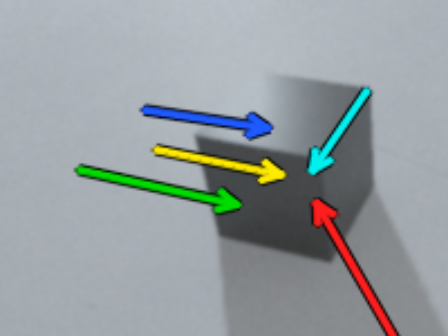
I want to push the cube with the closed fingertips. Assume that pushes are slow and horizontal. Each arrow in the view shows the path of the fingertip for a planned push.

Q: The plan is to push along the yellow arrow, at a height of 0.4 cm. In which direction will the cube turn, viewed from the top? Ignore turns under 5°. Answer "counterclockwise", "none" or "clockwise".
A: clockwise
